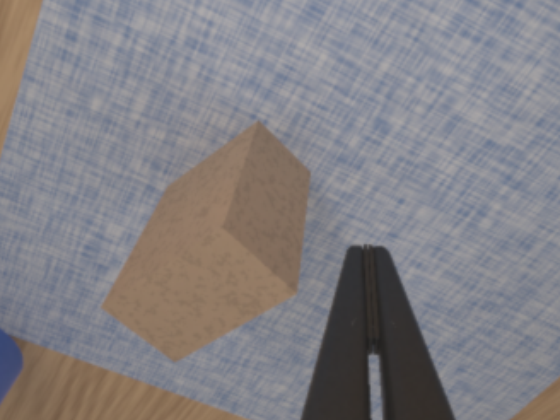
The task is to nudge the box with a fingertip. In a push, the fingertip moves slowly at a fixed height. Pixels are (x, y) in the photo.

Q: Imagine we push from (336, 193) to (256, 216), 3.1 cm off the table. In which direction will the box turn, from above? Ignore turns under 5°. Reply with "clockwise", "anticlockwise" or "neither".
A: neither
